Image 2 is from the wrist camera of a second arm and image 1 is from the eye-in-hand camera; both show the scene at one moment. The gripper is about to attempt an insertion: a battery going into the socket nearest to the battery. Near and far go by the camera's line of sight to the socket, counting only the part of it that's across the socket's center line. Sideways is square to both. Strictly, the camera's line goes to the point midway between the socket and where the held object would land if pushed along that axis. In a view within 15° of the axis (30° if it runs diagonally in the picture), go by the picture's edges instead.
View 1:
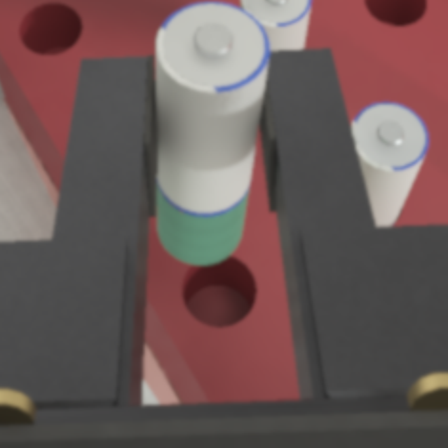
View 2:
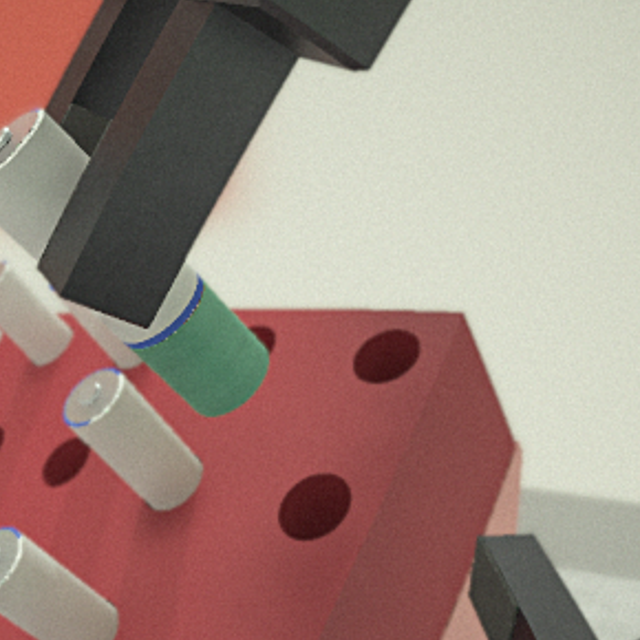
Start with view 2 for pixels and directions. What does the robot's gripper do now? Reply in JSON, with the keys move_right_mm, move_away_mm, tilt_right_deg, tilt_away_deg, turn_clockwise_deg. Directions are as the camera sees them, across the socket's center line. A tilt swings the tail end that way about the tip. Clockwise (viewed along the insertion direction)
{"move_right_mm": -1.8, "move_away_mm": 3.7, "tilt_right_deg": 5, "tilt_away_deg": -2, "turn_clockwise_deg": 0}
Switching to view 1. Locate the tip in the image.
[199, 226]
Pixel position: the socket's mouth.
[219, 289]
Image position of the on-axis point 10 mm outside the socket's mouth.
[220, 273]
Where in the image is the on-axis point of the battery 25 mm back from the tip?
[205, 147]
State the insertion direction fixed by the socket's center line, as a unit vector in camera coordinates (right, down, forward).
[0.02, 0.55, 0.84]
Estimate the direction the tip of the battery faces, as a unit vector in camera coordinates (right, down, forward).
[-0.02, 0.62, 0.79]
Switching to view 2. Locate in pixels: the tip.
[230, 379]
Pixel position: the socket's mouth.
[314, 506]
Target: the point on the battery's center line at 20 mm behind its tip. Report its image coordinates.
[149, 296]
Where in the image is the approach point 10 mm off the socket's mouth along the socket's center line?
[291, 476]
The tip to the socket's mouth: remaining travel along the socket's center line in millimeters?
38 mm
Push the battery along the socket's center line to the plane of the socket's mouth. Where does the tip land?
[330, 512]
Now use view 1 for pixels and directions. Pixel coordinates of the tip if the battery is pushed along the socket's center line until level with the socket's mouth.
[200, 297]
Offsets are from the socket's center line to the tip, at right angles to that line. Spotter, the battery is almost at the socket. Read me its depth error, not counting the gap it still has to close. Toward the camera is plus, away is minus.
+2 mm
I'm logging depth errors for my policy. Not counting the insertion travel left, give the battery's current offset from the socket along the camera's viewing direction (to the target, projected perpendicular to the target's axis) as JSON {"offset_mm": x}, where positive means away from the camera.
{"offset_mm": -2}
